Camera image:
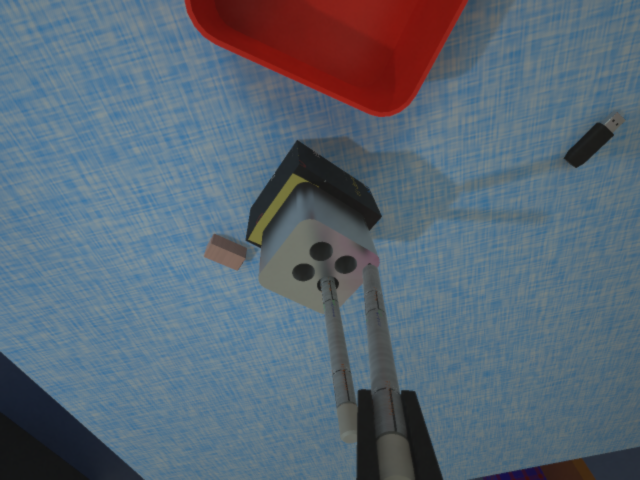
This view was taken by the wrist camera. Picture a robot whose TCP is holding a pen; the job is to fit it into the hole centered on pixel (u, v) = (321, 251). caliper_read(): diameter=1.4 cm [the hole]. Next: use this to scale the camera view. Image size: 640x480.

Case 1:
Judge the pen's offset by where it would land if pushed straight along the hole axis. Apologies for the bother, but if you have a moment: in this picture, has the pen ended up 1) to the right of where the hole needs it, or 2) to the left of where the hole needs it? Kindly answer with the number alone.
1
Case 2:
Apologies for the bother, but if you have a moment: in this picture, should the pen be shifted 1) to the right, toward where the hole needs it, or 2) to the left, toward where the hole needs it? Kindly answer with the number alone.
2
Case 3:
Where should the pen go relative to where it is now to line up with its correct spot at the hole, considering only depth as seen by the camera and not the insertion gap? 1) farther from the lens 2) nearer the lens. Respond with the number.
2
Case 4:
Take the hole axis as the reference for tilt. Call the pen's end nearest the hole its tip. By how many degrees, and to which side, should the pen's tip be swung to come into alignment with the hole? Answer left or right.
6 degrees, left
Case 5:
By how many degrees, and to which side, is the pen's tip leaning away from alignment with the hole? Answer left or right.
6 degrees, right
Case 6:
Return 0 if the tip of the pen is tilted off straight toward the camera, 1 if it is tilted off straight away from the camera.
1
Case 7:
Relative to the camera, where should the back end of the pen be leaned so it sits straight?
Away from the camera
